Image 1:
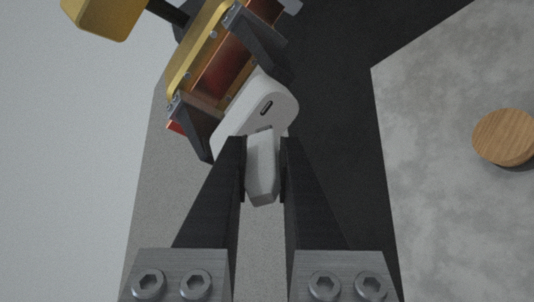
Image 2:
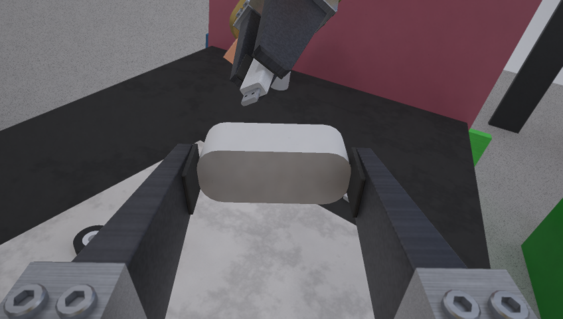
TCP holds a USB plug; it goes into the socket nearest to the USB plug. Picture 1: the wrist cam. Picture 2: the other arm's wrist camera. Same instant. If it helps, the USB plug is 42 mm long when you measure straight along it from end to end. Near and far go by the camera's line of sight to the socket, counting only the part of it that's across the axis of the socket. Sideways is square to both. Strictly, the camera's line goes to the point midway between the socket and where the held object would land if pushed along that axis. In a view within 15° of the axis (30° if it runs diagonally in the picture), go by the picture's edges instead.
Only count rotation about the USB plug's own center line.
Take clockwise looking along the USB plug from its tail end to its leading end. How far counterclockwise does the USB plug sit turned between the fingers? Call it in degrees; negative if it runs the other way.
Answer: 22
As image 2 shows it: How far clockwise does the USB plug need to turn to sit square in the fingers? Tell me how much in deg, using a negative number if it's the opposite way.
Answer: -22
